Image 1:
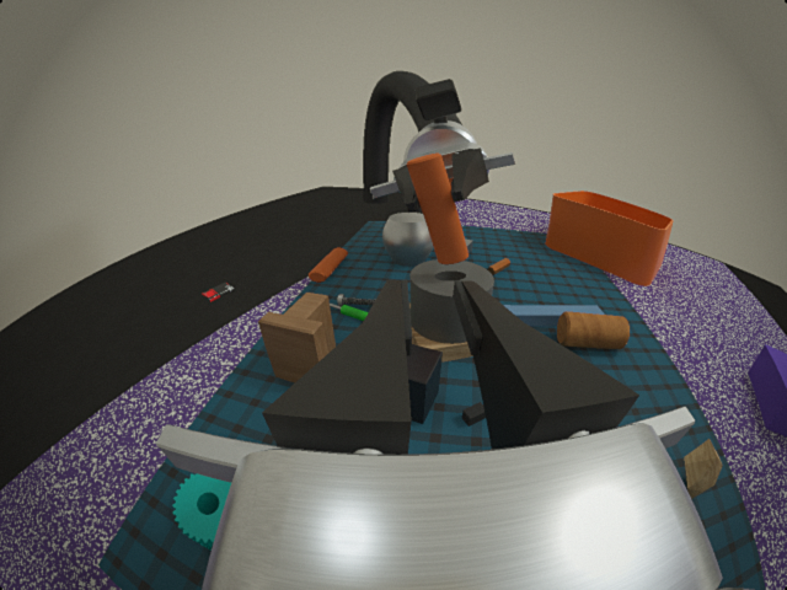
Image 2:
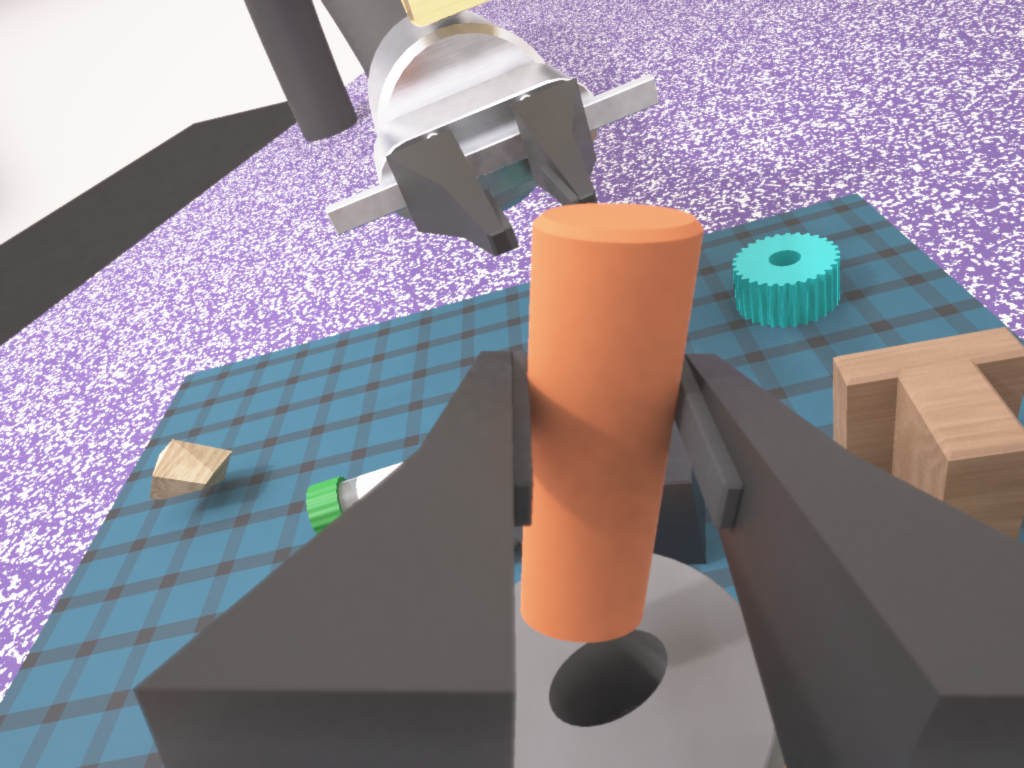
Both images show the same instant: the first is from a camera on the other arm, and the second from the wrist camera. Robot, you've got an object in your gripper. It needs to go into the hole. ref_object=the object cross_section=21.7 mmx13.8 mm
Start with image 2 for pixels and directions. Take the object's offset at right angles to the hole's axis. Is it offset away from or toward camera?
Away
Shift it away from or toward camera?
Toward
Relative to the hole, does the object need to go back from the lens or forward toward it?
Forward toward the lens, 4 mm.
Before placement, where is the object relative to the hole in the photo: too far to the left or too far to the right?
It's too far to the left.
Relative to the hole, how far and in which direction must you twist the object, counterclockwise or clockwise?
Twist it 23.5° counterclockwise.
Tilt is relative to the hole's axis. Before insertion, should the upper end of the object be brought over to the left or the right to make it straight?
left
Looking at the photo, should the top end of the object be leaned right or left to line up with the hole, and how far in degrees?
Left, 18.1°
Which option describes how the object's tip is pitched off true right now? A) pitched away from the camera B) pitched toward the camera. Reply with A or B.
B
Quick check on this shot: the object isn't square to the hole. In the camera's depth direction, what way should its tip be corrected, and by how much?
Away from the camera, 3.5°
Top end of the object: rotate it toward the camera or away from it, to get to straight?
Toward
